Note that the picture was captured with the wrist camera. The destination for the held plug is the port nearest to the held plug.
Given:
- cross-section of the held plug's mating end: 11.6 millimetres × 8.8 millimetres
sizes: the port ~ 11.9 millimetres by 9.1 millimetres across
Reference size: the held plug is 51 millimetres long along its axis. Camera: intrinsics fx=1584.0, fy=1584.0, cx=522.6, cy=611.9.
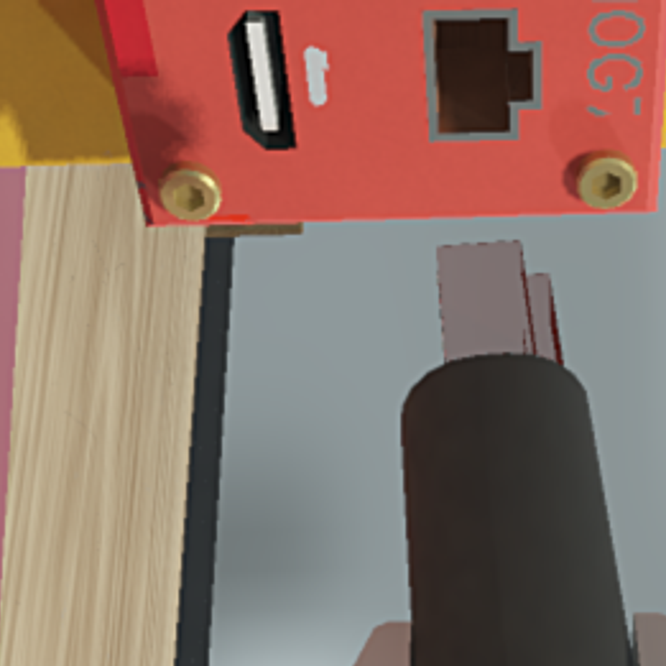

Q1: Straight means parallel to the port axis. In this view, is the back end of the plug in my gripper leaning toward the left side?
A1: No

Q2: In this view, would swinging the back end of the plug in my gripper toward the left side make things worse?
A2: No

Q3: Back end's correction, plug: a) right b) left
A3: b
